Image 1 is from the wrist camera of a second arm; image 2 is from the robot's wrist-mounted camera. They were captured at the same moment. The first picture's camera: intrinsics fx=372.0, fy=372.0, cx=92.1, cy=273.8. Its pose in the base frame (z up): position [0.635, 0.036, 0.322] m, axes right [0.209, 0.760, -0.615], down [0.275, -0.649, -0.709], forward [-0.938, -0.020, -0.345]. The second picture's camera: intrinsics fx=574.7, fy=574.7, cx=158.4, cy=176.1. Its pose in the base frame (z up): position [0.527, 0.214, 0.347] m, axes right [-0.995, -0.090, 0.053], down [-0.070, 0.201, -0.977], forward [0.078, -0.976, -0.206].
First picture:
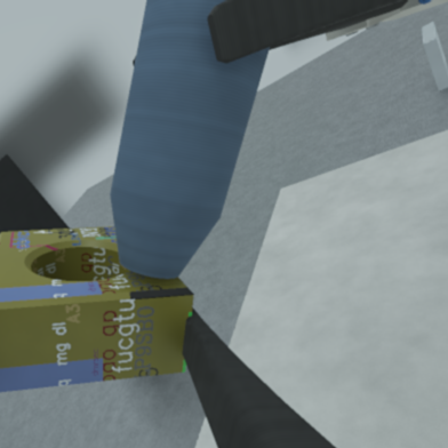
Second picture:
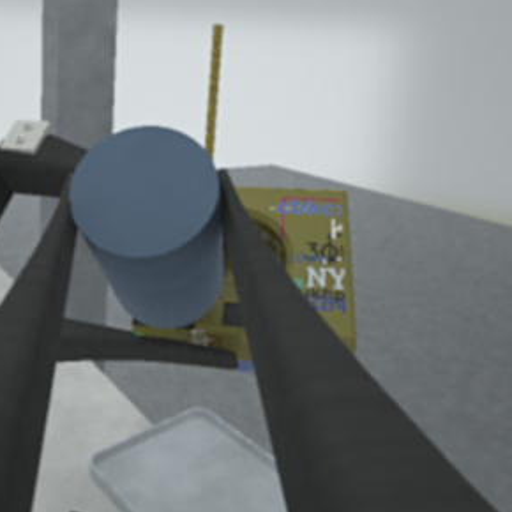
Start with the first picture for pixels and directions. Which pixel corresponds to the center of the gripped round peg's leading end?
(149,267)

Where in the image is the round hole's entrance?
(81,257)

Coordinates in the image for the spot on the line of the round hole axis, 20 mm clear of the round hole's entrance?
(80,198)

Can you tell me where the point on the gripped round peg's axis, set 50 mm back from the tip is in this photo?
(193,83)

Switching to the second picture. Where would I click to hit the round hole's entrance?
(233,252)

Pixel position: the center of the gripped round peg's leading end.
(174,295)

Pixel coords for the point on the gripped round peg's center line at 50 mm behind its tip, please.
(153,224)

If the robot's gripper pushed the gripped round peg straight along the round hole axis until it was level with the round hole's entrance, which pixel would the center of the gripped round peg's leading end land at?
(175,298)

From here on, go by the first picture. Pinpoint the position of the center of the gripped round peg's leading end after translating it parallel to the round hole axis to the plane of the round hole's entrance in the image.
(149,273)

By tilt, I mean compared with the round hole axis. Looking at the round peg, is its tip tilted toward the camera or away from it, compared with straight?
toward

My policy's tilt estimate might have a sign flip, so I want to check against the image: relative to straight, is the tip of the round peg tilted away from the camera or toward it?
The tip is tilted toward the camera.

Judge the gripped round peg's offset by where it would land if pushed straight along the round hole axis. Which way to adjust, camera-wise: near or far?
Far.

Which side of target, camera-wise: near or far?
Near.

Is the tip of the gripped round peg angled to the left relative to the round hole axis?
Yes

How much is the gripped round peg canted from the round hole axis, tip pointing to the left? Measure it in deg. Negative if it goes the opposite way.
+10

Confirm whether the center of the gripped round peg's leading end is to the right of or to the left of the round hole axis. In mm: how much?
Right, 21.4 mm

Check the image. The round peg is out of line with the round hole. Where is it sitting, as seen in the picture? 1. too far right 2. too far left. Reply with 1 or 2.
1
